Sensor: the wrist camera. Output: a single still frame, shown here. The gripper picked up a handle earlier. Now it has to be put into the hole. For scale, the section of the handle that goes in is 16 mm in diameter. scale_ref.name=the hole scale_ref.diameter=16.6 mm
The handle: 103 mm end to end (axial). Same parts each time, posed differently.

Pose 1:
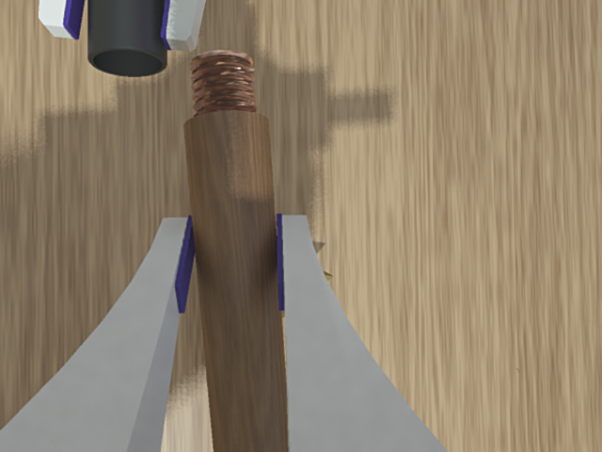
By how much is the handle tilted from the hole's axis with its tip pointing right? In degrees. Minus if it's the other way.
-3
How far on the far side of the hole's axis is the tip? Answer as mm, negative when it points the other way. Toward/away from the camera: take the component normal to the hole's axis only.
-5
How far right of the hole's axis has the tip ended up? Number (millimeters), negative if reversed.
23
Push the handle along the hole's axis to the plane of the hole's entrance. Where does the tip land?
(221, 59)

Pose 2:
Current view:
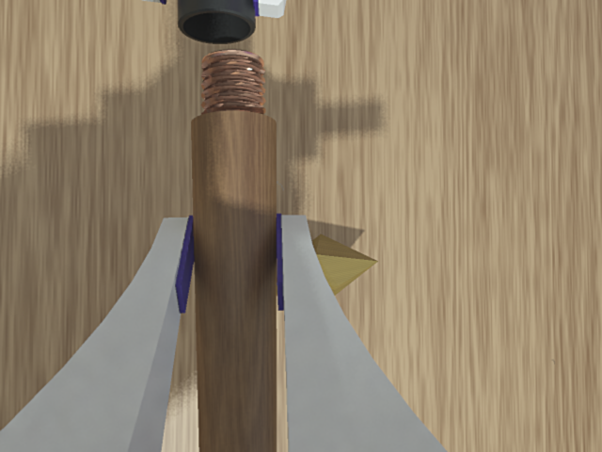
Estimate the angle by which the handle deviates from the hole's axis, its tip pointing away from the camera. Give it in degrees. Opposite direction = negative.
0
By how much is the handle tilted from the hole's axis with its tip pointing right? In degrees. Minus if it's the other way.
0
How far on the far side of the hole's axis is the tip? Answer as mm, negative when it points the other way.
2
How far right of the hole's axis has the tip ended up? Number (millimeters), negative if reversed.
4
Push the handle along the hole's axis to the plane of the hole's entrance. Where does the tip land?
(232, 32)

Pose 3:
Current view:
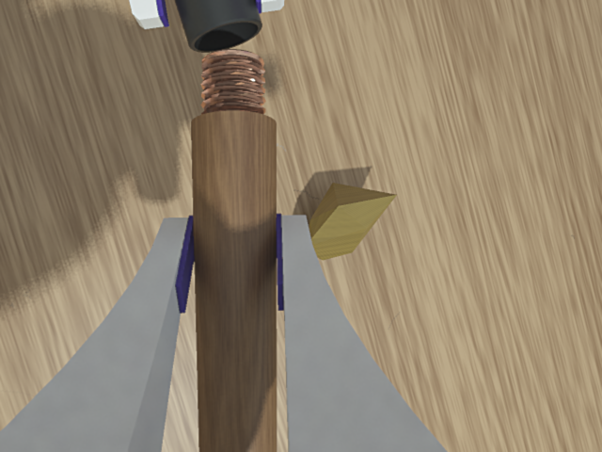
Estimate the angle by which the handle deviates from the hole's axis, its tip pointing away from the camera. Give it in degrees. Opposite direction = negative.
7
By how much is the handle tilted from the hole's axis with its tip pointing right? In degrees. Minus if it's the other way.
16
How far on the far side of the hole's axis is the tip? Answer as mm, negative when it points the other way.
0
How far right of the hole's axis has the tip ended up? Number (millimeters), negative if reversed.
0
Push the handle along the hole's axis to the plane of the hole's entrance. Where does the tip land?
(225, 37)

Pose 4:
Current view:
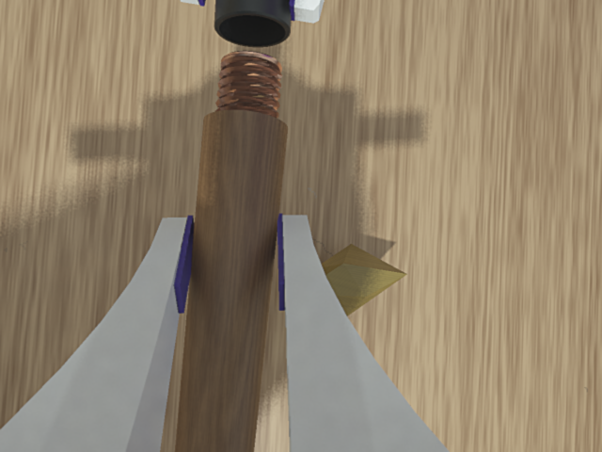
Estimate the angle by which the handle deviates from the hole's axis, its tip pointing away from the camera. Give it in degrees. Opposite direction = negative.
1
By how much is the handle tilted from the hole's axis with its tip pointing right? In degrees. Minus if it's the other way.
3
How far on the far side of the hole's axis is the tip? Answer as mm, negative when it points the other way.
2
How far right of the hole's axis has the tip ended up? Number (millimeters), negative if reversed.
0
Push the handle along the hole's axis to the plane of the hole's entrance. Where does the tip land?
(253, 35)

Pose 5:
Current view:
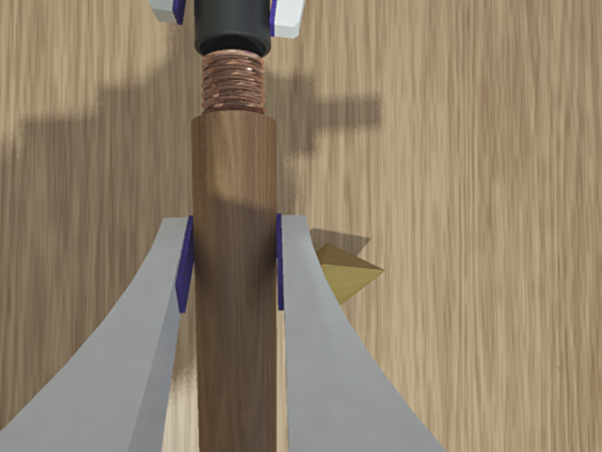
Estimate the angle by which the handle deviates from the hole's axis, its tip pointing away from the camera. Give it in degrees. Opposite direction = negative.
0
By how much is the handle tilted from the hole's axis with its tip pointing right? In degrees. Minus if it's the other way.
0
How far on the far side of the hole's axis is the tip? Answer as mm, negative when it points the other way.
0
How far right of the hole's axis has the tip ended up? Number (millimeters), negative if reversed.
0
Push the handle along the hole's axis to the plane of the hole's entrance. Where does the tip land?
(233, 49)

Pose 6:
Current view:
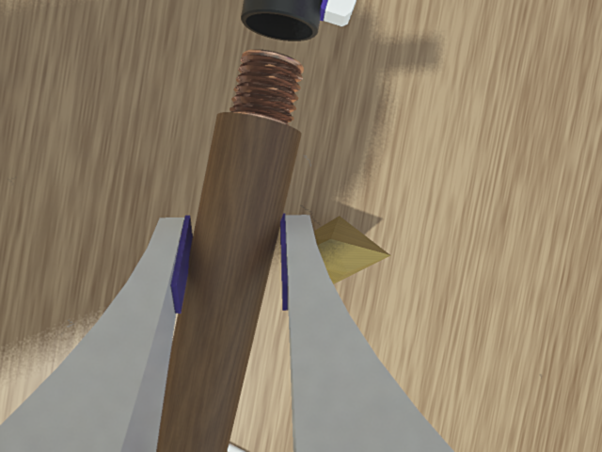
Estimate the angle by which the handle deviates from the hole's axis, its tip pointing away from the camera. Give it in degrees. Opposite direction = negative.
0
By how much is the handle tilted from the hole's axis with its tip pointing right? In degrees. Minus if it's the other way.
3
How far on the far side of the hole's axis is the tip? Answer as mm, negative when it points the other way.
0
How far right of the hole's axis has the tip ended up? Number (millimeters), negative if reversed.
0
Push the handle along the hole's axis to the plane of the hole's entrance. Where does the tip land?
(278, 27)

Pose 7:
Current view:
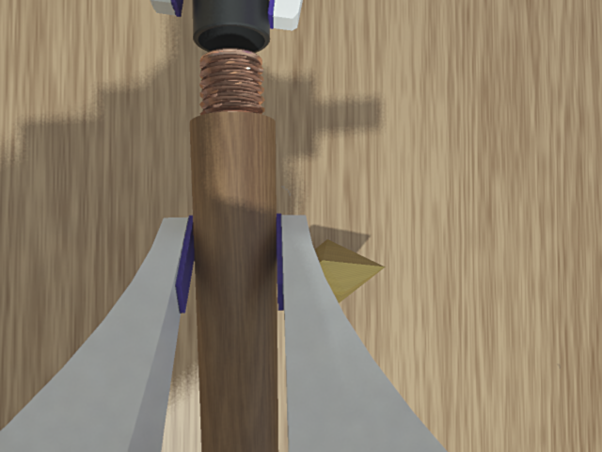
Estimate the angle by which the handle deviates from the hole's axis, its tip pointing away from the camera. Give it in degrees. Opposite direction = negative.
-2
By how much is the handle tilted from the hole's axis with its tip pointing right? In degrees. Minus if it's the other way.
-1
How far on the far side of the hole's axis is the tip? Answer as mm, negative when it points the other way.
0
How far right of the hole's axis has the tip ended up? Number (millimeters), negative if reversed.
0
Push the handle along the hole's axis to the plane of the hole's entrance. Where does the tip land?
(231, 40)

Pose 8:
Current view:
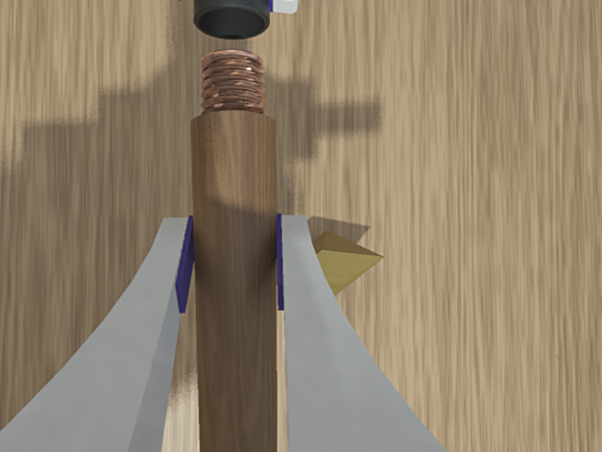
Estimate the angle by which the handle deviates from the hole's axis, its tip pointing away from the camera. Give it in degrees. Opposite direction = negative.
0
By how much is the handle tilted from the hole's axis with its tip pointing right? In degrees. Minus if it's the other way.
0
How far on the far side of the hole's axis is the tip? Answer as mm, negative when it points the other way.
0
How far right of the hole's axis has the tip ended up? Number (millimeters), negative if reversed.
0
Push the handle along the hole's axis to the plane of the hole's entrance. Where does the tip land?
(232, 24)
